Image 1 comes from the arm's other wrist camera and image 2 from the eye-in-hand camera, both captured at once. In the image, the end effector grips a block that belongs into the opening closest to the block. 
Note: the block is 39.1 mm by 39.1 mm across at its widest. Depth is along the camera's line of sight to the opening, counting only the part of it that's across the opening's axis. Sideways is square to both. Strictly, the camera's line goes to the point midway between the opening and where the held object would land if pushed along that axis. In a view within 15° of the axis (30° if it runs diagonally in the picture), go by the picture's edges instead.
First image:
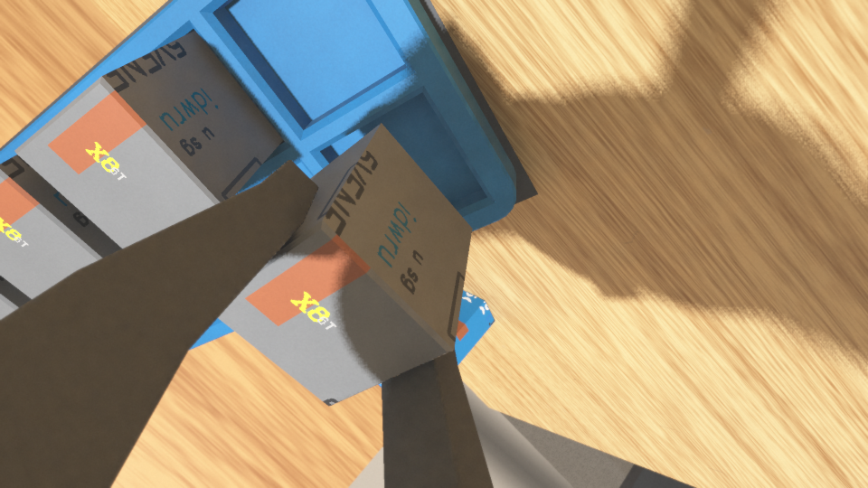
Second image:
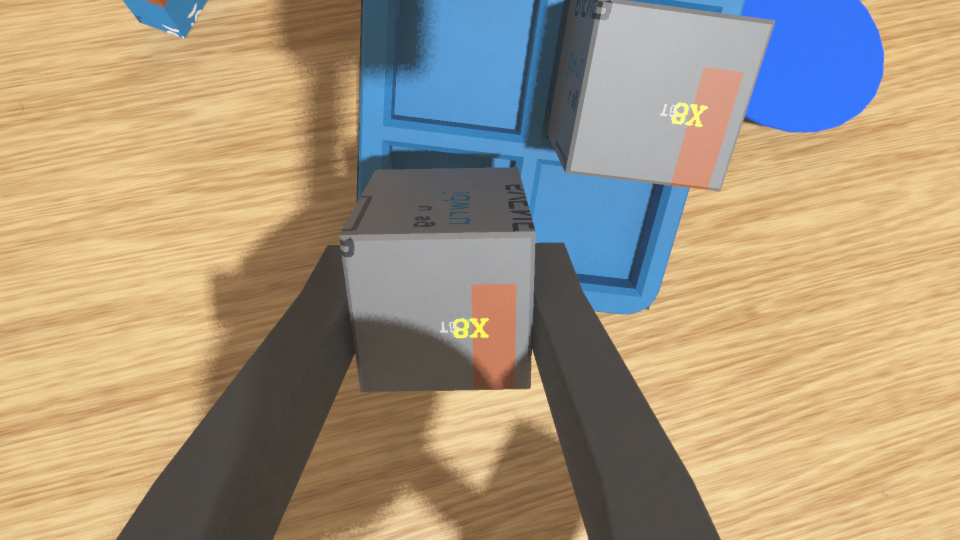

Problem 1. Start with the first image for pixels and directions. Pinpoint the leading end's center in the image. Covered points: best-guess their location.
(378, 211)
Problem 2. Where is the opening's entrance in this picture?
(402, 177)
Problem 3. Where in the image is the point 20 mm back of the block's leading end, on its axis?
(360, 251)
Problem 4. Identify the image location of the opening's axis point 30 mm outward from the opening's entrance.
(383, 229)
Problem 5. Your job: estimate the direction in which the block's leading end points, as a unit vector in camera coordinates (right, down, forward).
[0.14, -0.57, 0.81]
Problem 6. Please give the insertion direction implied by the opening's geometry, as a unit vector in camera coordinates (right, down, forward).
[0.13, -0.59, 0.80]
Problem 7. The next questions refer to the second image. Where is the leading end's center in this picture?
(449, 233)
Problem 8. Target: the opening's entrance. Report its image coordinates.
(446, 215)
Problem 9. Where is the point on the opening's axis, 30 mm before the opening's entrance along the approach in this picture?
(440, 252)
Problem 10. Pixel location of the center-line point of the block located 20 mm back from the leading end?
(447, 262)
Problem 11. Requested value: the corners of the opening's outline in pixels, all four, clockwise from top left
(388, 147), (516, 162), (499, 276), (382, 263)
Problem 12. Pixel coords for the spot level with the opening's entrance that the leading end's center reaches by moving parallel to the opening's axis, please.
(453, 208)
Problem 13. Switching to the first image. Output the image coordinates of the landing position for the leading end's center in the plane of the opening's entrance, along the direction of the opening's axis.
(393, 175)
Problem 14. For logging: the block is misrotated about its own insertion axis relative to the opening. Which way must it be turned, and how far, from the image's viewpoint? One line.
clockwise 8 degrees
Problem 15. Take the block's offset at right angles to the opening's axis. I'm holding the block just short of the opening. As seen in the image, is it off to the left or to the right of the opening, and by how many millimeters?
To the left, 3.1 mm
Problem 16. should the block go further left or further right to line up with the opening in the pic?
further right
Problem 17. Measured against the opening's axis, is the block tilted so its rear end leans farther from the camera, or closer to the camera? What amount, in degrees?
1° closer
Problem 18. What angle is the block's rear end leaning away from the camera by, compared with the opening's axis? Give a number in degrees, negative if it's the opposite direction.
-1
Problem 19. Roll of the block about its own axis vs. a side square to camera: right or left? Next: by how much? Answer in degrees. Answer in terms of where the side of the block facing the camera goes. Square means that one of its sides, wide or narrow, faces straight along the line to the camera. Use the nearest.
27° right
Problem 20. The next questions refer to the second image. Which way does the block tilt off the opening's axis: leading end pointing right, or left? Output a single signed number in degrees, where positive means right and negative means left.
-1
